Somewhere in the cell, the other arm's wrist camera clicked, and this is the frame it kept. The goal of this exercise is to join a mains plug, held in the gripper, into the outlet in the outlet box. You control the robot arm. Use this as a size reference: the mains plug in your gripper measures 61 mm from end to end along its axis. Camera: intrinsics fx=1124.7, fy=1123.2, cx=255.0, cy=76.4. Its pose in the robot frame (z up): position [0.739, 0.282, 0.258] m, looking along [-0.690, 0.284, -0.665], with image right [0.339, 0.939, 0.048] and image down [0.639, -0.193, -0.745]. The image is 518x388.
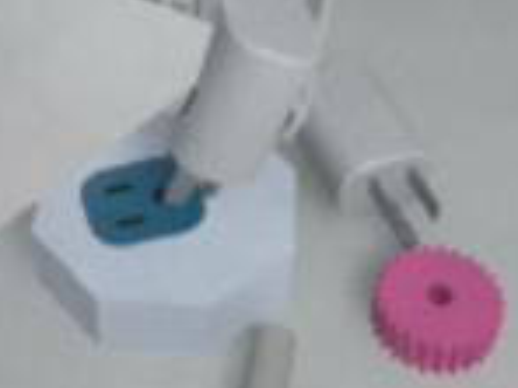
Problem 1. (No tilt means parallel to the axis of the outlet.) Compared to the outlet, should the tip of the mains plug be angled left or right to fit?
Right.
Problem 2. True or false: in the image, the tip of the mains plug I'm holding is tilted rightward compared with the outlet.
False
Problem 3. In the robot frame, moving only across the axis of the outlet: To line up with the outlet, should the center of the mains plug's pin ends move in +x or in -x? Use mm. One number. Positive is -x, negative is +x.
+2.4
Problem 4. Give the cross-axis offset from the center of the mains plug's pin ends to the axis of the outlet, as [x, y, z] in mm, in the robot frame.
[-2.4, -12.7, 0.0]
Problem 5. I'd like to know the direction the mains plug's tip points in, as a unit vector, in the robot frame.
[-0.03, -0.34, -0.94]
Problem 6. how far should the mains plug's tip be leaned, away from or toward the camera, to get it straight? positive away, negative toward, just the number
+4°
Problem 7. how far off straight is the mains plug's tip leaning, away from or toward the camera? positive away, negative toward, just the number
-4°
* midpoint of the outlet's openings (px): (142, 200)
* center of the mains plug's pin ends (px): (188, 189)
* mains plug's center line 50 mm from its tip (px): (256, 53)
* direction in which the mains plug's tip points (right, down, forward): [-0.38, 0.75, 0.55]
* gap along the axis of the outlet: 2.8 mm
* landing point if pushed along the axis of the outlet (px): (188, 196)
